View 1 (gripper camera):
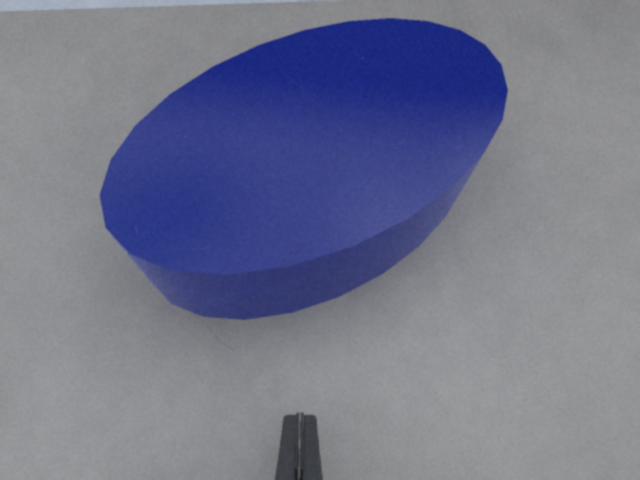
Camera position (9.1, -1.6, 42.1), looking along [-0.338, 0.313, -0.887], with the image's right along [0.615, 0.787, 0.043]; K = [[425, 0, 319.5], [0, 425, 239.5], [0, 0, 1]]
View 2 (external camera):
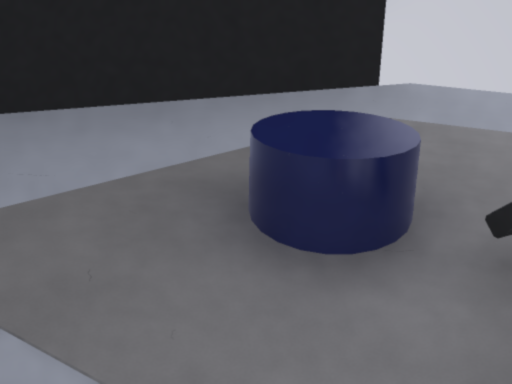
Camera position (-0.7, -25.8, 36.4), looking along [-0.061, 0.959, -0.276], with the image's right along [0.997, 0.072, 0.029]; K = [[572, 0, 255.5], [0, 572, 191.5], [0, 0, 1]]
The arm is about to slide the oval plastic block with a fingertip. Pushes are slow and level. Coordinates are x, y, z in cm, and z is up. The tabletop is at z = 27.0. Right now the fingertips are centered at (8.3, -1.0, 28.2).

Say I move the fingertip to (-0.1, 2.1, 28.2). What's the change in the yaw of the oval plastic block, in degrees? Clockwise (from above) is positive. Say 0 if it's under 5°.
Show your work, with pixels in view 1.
The push goes from (299, 424) to (234, 187).
In view 1, it goes mostly up.
The center of mass is at (321, 161). Projected to the push's height, it's at (320, 175).
The push's line passes left of the center of mass.
Pushing up, left of the center of mass, turns it clockwise.
Answer: 28

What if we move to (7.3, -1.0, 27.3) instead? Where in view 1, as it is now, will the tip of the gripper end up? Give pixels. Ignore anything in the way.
(281, 400)

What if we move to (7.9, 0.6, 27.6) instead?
(330, 382)

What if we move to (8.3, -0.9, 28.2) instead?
(302, 422)
